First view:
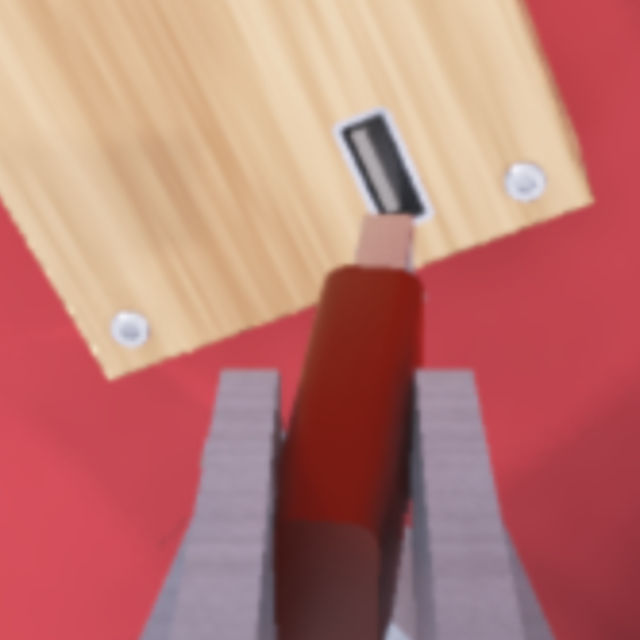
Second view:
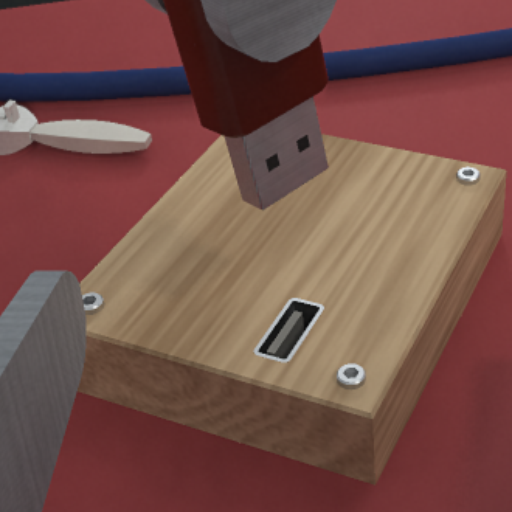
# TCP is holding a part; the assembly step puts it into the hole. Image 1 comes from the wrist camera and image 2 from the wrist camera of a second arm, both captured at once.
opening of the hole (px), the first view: (383, 171)
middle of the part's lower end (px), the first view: (388, 272)
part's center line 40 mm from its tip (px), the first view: (330, 576)
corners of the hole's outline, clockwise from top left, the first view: (338, 128), (382, 111), (428, 213), (385, 229)
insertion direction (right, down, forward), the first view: [0.00, -0.57, 0.82]
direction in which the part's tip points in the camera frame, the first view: [0.12, -0.61, 0.78]
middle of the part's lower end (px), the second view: (286, 185)
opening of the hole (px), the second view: (289, 329)
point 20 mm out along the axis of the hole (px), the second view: (276, 222)
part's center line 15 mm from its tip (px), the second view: (260, 83)
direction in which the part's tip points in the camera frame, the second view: [0.17, 0.76, 0.63]
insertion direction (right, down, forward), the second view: [0.04, 0.74, 0.67]
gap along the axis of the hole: 25.0 mm
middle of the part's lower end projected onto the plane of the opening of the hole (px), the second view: (301, 321)
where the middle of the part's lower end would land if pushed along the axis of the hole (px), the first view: (384, 151)

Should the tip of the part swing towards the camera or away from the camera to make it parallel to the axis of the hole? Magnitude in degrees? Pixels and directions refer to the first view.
away, 3.2°

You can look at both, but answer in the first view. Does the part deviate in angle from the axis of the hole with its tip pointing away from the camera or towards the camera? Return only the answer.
towards

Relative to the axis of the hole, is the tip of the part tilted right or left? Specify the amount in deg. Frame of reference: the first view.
right, 6.9°

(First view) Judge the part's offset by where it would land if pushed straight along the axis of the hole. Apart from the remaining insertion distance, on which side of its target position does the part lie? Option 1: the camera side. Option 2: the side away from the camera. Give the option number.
1

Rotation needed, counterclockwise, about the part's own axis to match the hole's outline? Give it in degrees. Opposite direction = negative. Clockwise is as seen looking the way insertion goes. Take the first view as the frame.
23.0

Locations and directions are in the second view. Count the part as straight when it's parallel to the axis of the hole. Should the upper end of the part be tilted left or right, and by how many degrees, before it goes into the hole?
Right, 6.8 degrees

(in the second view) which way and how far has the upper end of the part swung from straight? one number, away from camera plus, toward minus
+3.3°
